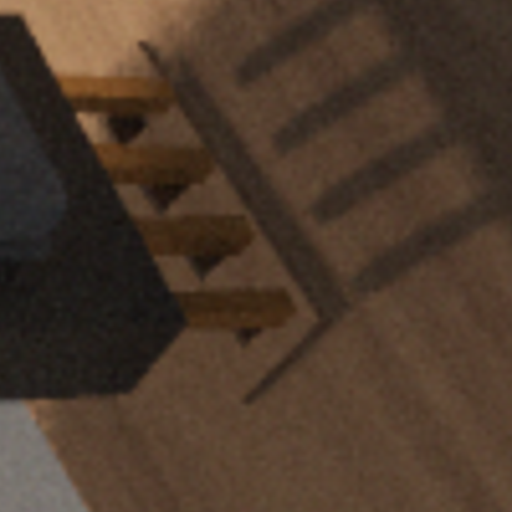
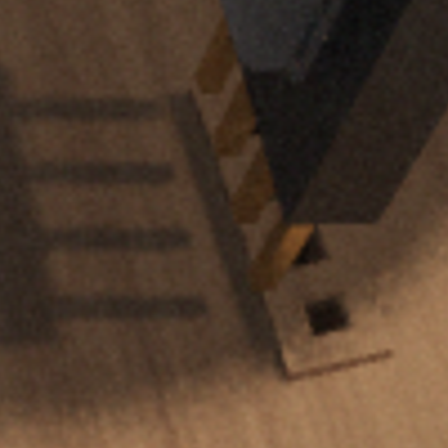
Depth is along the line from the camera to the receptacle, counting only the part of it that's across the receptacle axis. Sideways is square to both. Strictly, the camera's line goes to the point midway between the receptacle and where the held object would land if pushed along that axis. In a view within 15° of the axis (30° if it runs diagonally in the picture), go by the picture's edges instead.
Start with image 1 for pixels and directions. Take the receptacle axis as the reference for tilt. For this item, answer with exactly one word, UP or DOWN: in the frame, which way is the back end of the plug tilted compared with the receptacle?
DOWN
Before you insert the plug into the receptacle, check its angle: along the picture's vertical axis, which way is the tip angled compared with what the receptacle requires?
Up
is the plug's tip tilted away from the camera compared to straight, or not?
no
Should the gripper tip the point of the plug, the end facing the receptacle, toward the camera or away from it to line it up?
Away from it
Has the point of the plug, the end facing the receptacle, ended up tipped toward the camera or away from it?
Toward the camera
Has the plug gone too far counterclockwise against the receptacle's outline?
No
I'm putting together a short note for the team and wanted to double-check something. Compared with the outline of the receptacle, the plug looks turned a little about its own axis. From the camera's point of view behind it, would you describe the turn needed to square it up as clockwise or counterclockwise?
Counterclockwise
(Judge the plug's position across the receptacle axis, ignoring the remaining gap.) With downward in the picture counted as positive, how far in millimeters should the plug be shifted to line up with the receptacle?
+1.4 mm
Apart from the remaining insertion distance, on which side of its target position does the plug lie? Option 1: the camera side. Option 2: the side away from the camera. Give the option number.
1
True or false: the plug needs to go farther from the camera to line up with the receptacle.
True
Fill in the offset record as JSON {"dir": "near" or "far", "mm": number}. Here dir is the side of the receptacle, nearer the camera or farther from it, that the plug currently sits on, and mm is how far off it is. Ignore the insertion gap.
{"dir": "near", "mm": 3.8}
